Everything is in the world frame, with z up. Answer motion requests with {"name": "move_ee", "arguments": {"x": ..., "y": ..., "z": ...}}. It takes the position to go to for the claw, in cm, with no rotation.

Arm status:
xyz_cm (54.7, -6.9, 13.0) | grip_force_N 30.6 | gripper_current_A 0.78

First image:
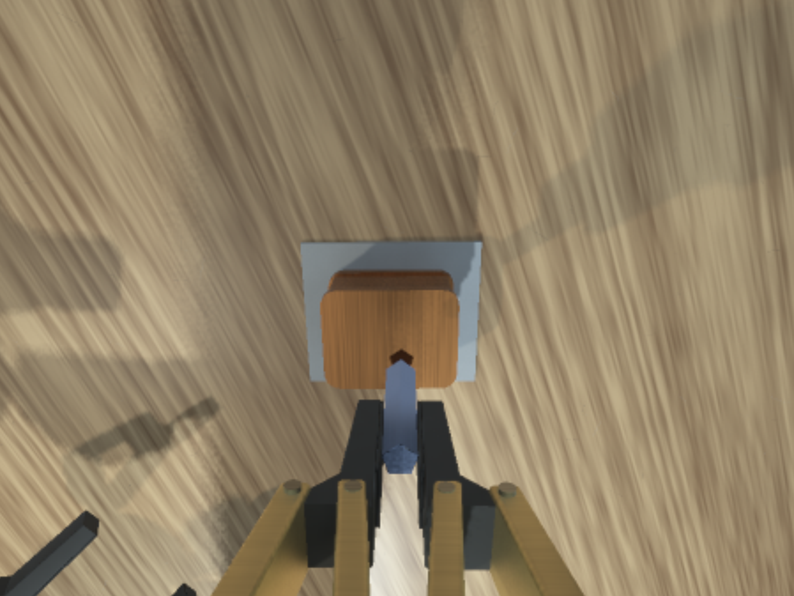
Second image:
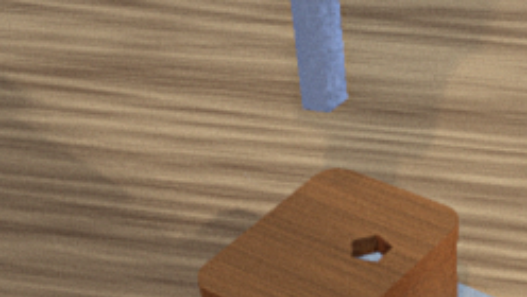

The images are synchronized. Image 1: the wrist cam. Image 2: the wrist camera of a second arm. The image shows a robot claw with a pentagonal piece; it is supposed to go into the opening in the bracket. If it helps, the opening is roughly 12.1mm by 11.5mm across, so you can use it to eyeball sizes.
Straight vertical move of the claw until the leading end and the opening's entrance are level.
{"name": "move_ee", "arguments": {"x": 54.7, "y": -6.9, "z": 8.9}}
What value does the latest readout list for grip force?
30.6 N
